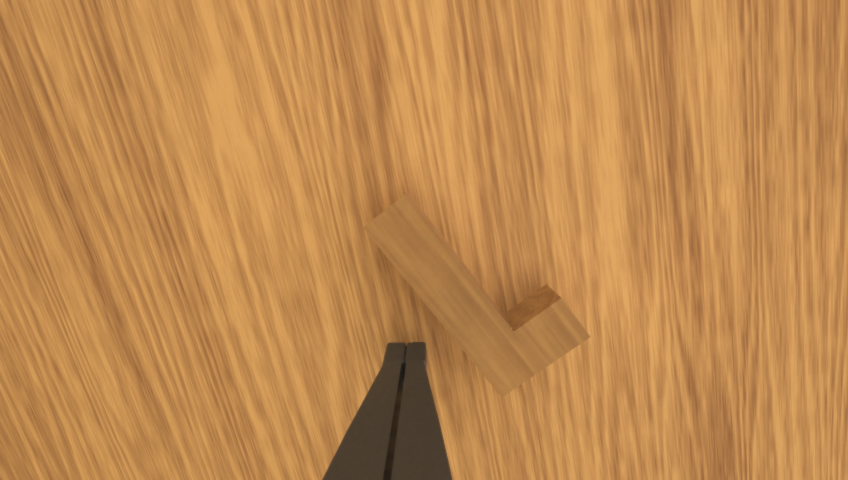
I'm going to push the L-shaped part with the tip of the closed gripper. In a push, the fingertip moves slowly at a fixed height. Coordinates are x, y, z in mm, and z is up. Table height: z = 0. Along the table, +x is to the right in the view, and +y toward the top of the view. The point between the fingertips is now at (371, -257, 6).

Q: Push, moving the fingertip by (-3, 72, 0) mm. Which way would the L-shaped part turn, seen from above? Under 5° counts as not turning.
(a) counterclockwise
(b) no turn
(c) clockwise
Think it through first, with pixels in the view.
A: The push goes from (406, 355) to (397, 190).
In the view, it goes mostly up.
The center of mass is at (473, 299).
The push's line passes left of the center of mass.
Pushing up, left of the center of mass, turns it clockwise.
Answer: c

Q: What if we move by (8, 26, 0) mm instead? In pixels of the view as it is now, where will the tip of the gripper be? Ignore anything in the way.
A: (424, 298)
